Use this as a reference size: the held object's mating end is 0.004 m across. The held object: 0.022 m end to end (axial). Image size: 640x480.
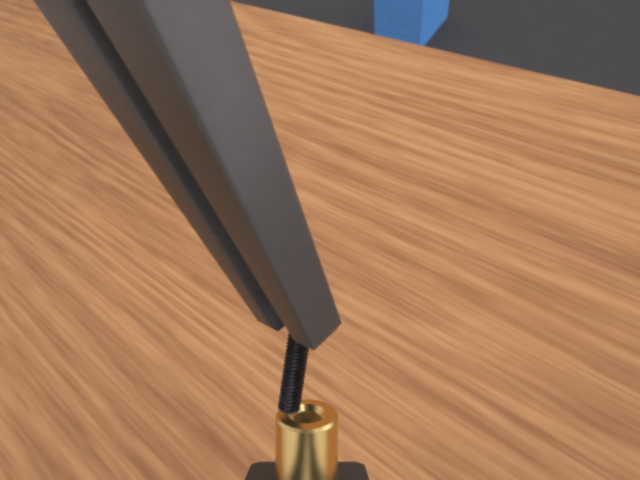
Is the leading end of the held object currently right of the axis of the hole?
No

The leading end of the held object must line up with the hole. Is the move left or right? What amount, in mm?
3.1 mm right

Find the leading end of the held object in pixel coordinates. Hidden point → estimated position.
[288, 408]

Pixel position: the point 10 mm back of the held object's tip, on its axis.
[296, 352]

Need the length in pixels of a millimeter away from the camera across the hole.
3.0

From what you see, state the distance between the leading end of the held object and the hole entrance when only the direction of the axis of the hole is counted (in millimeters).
1.0

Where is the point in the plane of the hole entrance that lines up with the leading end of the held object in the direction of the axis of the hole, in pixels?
[288, 413]

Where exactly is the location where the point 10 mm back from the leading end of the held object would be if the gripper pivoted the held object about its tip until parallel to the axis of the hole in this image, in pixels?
[289, 351]
